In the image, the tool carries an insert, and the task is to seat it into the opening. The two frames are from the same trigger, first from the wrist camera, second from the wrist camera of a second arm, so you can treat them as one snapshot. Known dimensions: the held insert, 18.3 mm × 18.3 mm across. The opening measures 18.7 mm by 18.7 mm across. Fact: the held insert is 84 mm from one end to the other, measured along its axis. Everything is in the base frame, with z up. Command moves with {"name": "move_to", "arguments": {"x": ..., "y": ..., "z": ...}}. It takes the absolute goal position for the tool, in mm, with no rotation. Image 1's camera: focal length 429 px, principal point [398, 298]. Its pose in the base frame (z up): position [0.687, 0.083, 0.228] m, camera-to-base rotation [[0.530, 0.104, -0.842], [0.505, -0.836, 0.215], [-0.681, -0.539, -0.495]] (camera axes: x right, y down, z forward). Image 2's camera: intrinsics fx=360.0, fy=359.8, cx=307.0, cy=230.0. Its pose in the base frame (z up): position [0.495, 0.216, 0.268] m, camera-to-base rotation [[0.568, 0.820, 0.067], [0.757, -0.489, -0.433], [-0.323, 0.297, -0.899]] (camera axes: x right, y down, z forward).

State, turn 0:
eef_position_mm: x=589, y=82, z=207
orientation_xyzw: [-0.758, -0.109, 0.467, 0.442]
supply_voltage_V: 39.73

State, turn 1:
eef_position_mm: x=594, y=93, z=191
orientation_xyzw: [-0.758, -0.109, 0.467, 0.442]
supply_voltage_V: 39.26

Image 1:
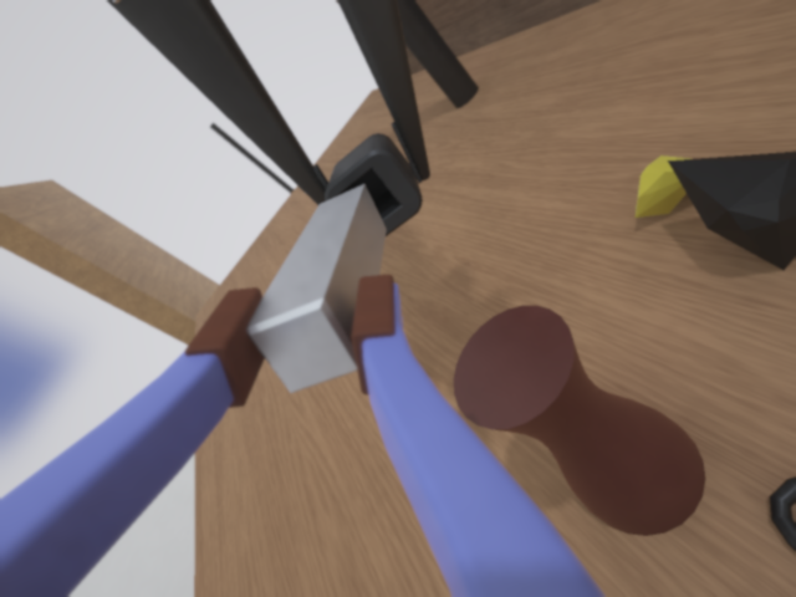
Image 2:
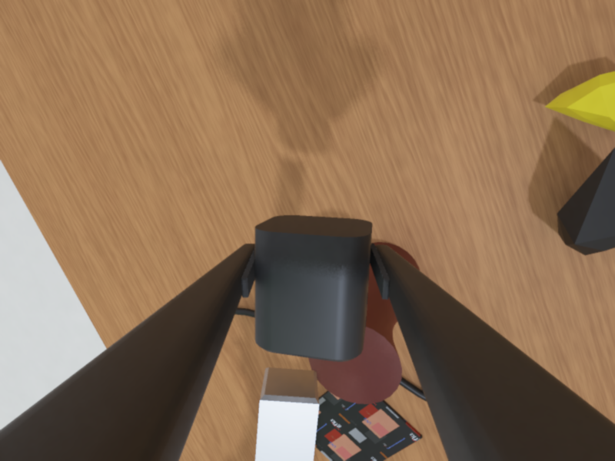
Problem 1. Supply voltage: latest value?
39.26 V
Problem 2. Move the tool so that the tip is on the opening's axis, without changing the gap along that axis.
{"name": "move_to", "arguments": {"x": 597, "y": 96, "z": 187}}
